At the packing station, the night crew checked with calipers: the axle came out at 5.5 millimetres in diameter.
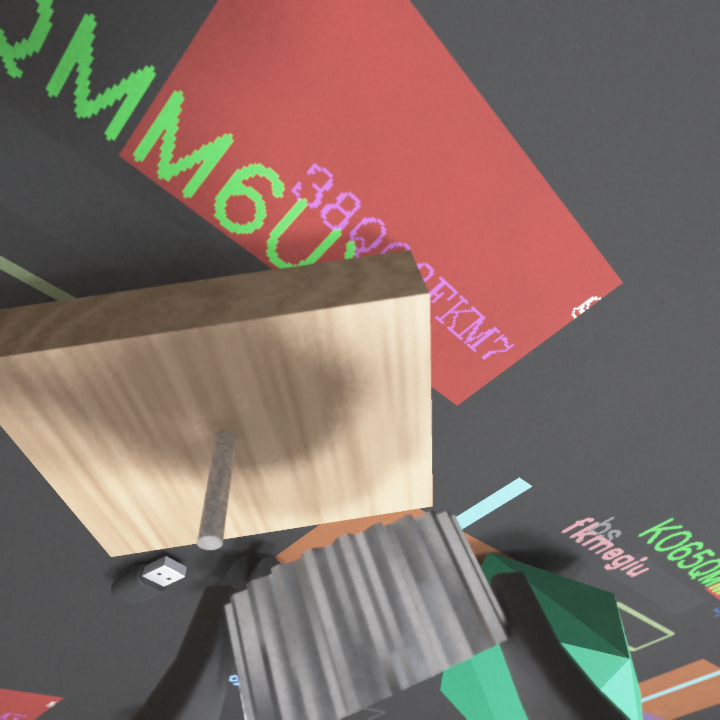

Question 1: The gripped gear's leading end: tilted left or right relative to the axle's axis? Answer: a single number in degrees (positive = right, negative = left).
-16.5

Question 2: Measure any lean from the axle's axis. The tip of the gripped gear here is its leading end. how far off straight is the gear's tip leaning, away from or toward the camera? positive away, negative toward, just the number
-14.4°

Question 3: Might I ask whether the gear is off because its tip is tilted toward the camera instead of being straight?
Yes

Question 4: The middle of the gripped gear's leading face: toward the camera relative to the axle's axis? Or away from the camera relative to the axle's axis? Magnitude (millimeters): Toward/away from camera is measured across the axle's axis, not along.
Toward, 5 mm

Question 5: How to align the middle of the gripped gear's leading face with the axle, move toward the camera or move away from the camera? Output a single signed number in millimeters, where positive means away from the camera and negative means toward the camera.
5
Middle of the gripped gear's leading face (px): [346, 567]
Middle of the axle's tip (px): [209, 543]
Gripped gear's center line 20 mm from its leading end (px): [383, 676]
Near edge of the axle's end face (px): [209, 536]
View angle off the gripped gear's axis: 78.9 degrees
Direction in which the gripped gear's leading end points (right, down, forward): [-0.35, -0.77, 0.54]
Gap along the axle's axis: 9 mm
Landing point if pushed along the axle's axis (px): [343, 526]
